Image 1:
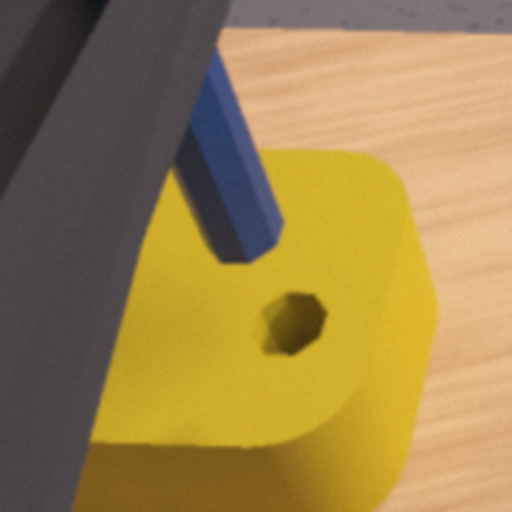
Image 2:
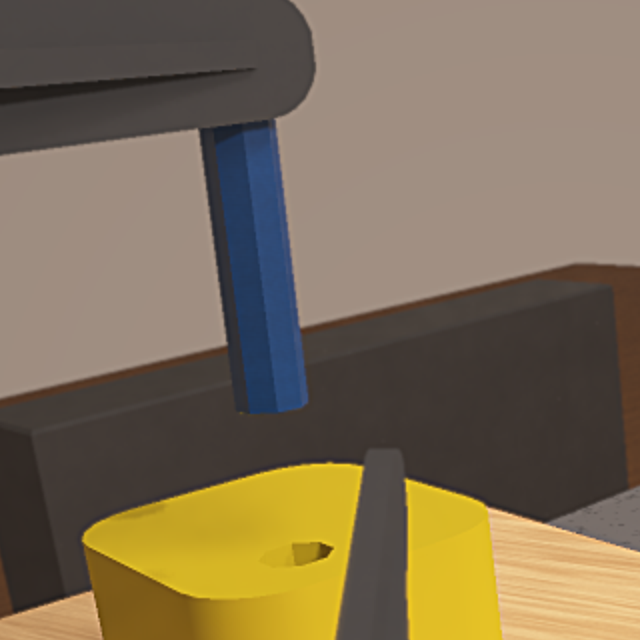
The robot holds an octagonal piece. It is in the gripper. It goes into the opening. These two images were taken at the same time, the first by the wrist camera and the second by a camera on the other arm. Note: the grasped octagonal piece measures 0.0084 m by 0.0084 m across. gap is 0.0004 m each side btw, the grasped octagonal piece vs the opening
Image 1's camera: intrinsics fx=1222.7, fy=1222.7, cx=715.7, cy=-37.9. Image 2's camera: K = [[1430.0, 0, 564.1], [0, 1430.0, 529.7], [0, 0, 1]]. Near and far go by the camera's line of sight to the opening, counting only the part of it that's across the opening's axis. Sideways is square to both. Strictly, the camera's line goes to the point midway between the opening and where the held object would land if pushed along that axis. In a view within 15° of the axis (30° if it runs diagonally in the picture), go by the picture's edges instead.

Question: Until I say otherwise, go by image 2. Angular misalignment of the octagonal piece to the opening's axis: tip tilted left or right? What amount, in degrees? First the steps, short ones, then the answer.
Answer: Tip at (272, 407)
30 mm back along its center line: (241, 161)
If it were straight, that would be at (233, 162)
The difference has a component of 8.4 px right
At about 8.54 px/mm, that's 8.4 / 8.54 = 1.0 mm
Its back end leans asin(1.0 / 30) = 2° that way, so its tip points left
So: Left, 2 degrees

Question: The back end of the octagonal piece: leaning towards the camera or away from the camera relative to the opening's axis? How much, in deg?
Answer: Away, 1 degree

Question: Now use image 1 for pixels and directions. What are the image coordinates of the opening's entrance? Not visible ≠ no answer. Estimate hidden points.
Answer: (289, 323)

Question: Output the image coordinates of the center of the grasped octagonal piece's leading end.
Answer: (246, 235)

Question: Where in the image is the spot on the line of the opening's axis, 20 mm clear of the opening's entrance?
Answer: (249, 235)

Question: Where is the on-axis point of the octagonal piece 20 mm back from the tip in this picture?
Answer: (199, 124)

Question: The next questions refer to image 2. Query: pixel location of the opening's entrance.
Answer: (296, 554)

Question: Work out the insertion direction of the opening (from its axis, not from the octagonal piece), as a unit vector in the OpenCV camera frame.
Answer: [0.09, 0.94, 0.32]

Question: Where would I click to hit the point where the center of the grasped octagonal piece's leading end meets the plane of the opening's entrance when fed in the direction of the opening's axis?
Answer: (295, 553)

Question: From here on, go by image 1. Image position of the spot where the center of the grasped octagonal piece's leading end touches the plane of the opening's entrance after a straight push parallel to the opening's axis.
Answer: (285, 321)

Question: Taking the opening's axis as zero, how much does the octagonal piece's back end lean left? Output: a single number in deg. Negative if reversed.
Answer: -1

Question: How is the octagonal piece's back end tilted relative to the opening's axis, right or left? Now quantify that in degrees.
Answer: Right, 1 degree
